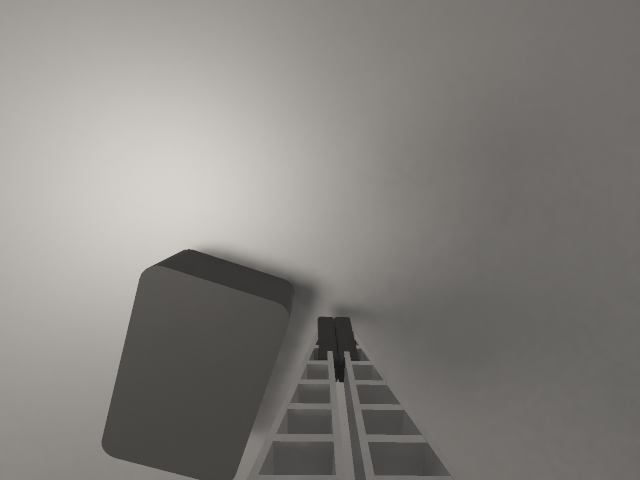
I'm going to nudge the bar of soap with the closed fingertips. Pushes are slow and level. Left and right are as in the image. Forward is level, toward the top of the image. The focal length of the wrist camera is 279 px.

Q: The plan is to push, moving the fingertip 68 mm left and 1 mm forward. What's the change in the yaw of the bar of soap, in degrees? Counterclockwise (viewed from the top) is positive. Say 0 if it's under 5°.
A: 44

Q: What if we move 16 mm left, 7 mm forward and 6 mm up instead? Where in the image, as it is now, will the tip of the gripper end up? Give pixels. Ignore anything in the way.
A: (295, 319)

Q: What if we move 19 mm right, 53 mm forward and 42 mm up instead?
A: (419, 217)

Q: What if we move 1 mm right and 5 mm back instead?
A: (334, 336)
